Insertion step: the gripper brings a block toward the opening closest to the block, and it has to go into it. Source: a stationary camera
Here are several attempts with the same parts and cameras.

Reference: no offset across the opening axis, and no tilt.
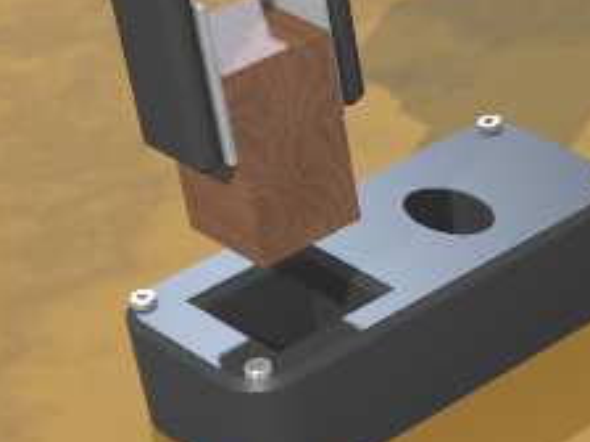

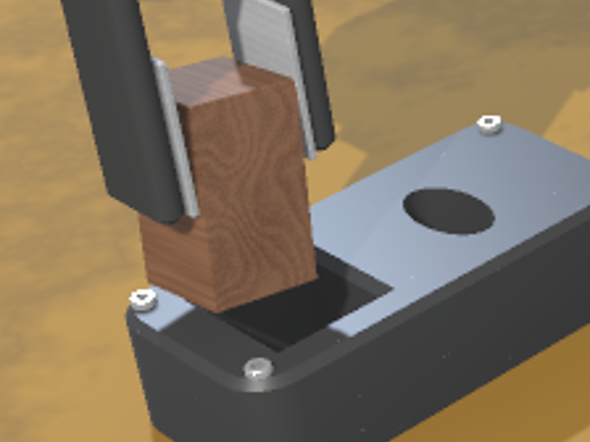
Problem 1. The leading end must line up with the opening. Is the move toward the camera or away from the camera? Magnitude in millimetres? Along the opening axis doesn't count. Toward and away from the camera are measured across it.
0.4 mm away
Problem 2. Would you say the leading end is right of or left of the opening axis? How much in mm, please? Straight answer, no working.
9.7 mm left
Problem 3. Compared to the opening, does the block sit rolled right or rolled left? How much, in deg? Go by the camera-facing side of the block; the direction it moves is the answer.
0°
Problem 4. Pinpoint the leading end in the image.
(232, 281)

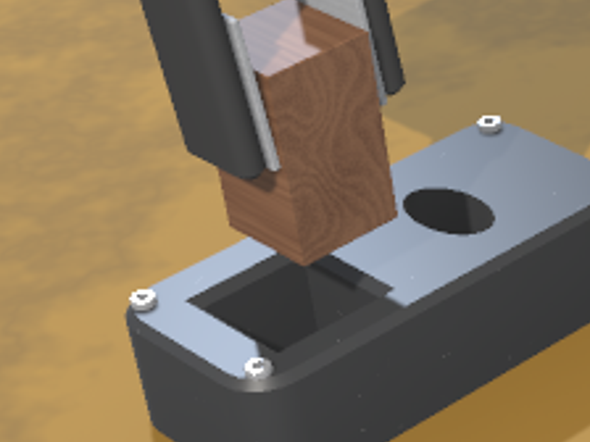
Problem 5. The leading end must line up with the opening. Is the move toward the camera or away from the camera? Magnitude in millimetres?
3.8 mm toward
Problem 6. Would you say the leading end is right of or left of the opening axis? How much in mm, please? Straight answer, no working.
6.7 mm right
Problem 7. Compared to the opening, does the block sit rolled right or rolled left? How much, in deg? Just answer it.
1° right
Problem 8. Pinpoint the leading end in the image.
(314, 222)

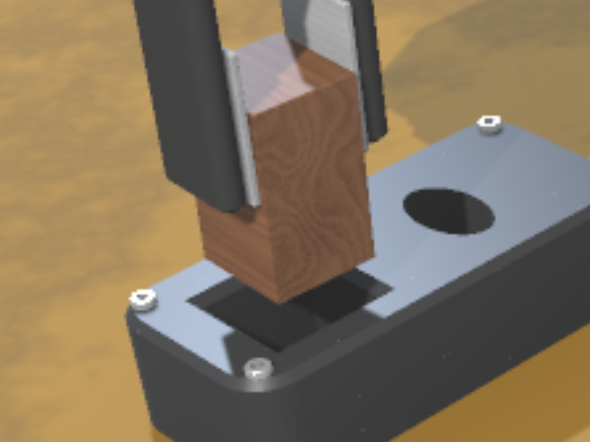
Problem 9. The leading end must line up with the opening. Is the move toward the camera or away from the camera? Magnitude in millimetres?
1.6 mm away
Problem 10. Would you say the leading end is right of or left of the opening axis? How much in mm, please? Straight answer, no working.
1.2 mm right
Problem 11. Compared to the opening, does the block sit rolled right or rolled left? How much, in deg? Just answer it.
0°
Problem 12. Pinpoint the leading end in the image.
(290, 258)
